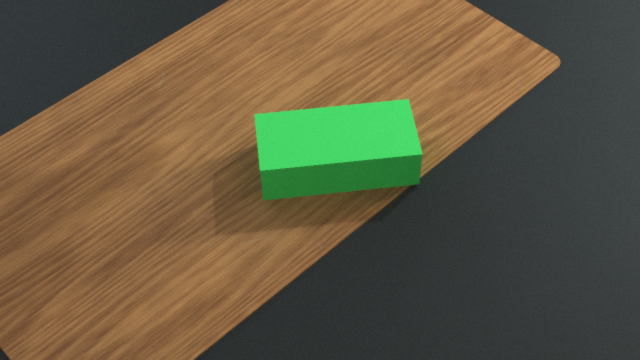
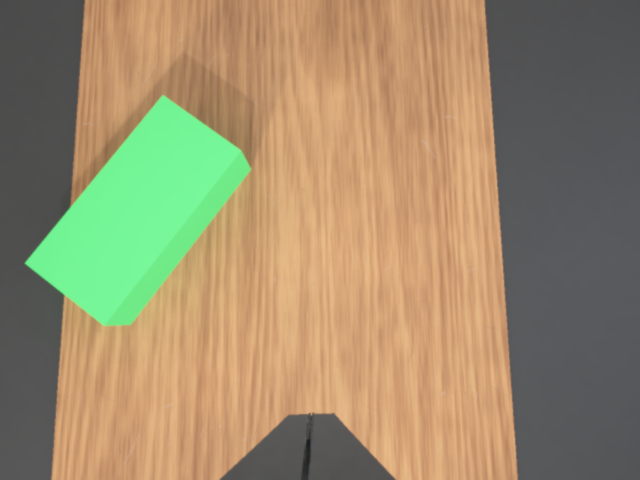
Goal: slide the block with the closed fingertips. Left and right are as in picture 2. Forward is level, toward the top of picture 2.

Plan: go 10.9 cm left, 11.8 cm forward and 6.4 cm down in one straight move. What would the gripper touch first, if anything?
Nothing
